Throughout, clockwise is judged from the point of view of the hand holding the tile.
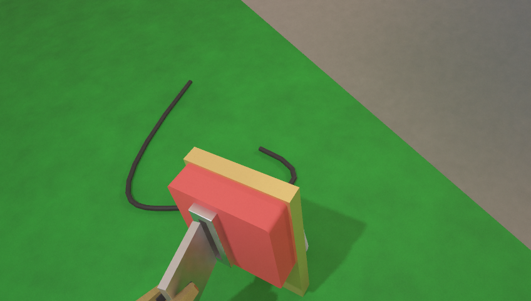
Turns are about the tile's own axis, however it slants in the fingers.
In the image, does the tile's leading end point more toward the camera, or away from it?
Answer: Away
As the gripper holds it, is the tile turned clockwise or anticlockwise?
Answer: Clockwise
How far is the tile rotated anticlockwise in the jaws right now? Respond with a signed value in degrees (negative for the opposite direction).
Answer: -29
